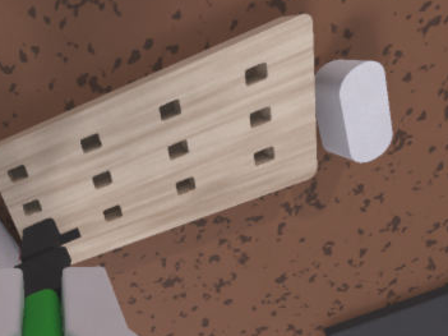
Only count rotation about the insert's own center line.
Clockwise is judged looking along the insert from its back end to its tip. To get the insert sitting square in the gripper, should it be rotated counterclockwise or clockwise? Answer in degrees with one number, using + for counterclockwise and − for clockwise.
-22
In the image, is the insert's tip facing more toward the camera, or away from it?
away
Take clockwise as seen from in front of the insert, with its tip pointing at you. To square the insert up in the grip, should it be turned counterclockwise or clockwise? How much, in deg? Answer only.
22 deg counterclockwise
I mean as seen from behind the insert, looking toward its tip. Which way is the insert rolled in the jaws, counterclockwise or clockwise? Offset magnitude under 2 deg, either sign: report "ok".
counterclockwise
